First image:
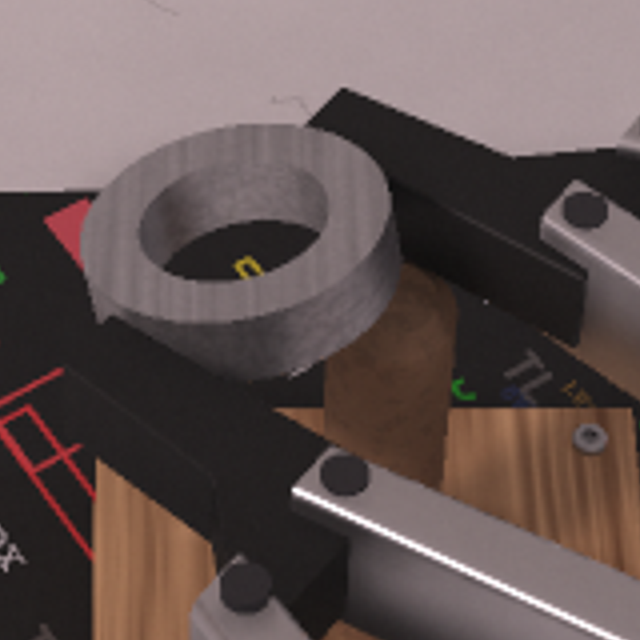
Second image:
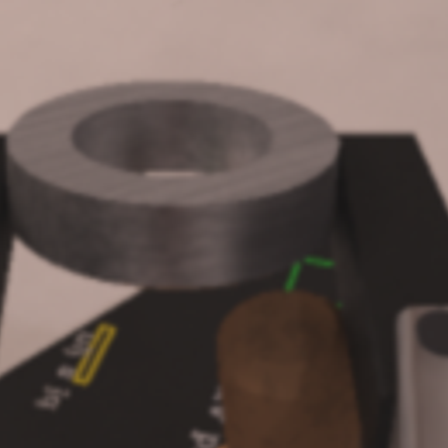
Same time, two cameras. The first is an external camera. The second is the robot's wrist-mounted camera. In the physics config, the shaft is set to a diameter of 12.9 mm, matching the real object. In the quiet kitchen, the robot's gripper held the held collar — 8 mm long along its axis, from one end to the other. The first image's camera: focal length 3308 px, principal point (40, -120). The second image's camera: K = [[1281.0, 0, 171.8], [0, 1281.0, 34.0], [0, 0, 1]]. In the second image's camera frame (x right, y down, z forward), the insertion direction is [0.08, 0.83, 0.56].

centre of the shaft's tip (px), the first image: (393, 298)
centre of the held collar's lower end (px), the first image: (247, 280)
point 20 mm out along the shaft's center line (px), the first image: (401, 172)
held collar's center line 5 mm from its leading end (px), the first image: (238, 241)
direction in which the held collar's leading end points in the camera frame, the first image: [0.21, 0.83, 0.51]
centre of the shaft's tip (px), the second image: (287, 326)
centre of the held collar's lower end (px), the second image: (171, 211)
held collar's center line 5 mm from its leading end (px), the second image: (172, 162)
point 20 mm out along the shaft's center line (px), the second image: (279, 152)
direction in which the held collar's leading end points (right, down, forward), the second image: [-0.01, 0.95, 0.30]
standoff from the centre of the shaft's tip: 4.9 mm
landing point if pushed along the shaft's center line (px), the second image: (176, 249)
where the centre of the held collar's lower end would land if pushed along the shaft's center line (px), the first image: (247, 310)
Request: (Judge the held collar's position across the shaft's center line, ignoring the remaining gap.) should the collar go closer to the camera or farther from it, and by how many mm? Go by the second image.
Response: closer to the camera, 10.9 mm
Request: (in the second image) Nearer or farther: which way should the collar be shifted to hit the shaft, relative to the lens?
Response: Nearer
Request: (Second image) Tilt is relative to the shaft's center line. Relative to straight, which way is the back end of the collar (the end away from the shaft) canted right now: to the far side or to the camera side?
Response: Far side
